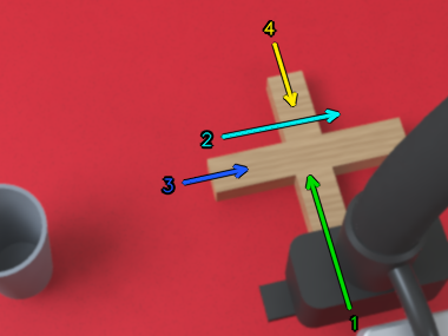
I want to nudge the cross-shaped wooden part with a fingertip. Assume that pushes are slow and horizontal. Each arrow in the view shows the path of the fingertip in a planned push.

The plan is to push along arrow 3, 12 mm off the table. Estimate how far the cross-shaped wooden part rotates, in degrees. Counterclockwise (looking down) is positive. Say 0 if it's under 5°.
0
